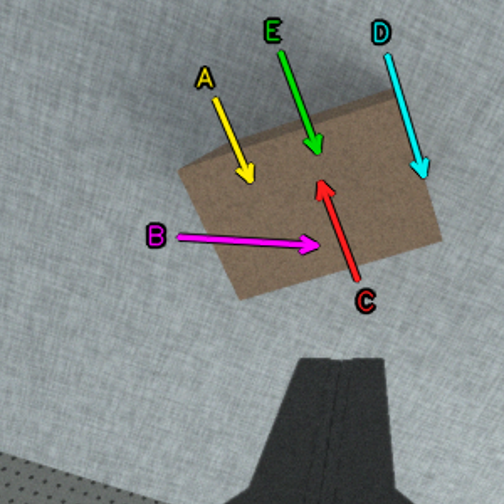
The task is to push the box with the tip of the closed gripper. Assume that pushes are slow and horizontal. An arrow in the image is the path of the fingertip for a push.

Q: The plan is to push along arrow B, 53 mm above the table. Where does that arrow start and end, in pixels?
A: From (179, 237) to (315, 245)

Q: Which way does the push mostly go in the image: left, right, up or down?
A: right

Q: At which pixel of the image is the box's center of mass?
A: (322, 187)

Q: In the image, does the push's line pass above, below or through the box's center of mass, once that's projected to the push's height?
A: Below it

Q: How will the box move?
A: It slides, and turns counterclockwise by about 20° (seen from above).
